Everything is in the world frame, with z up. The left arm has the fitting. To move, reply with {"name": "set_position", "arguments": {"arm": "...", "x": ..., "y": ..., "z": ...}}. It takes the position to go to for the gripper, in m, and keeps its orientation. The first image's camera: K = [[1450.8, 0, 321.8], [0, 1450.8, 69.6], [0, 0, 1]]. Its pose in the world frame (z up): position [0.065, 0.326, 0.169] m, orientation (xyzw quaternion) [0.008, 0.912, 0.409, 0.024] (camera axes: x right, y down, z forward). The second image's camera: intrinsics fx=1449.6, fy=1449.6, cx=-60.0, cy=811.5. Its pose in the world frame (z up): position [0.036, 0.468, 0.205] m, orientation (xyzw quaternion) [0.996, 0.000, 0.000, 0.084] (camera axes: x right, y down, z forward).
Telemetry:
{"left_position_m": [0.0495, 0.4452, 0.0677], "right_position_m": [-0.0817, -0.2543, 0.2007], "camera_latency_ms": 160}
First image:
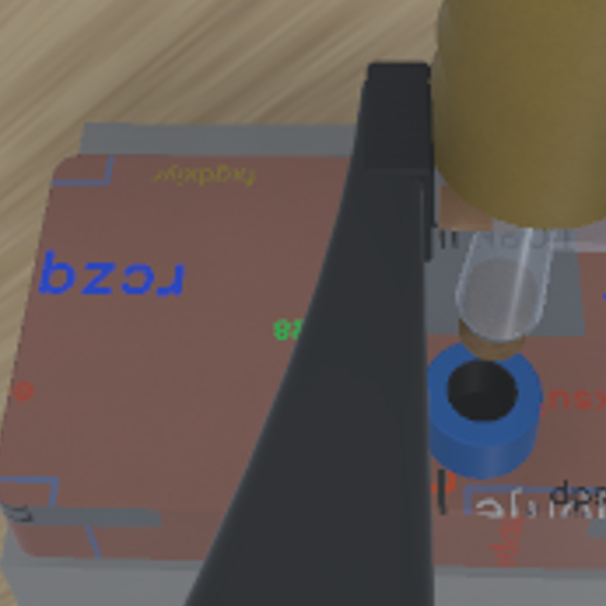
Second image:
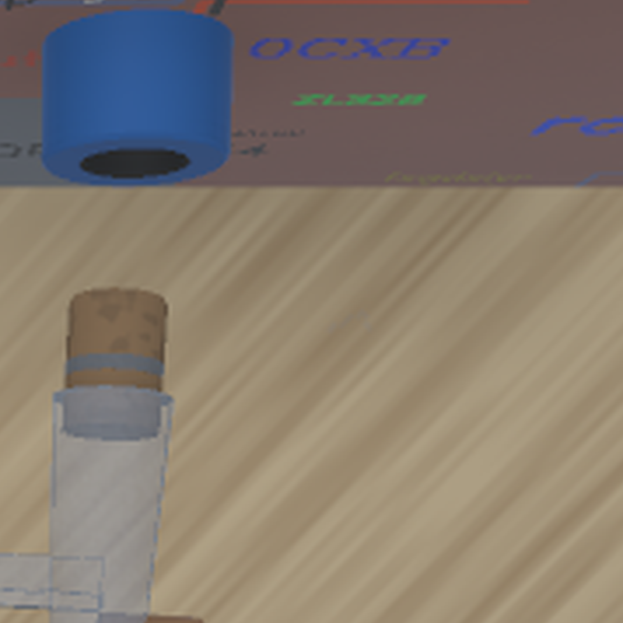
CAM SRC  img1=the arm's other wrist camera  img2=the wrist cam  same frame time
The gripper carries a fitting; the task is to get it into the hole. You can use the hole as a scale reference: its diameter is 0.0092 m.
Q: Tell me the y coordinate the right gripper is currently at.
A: -0.2543
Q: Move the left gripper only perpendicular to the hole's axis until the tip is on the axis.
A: {"name": "set_position", "arguments": {"arm": "left", "x": 0.0504, "y": 0.4452, "z": 0.0701}}
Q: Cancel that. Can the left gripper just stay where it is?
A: {"name": "set_position", "arguments": {"arm": "left", "x": 0.0495, "y": 0.4452, "z": 0.0677}}
